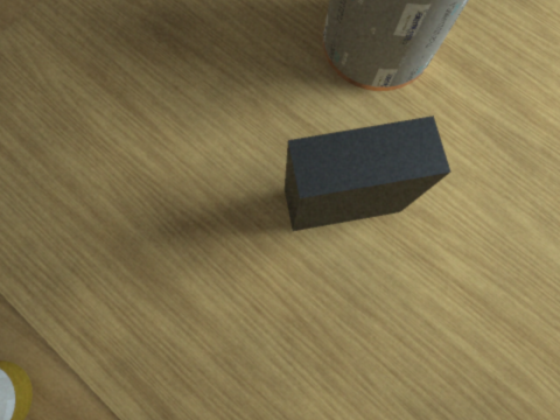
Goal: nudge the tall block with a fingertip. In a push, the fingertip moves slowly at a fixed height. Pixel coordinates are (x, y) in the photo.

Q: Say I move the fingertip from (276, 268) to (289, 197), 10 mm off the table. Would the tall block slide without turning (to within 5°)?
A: No
